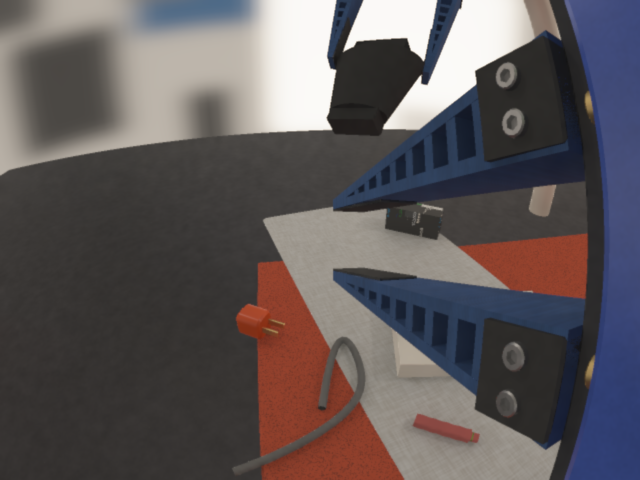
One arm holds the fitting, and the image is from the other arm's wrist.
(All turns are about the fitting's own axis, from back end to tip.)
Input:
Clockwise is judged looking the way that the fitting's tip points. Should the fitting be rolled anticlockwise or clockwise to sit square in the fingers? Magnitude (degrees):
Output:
anticlockwise, 17°
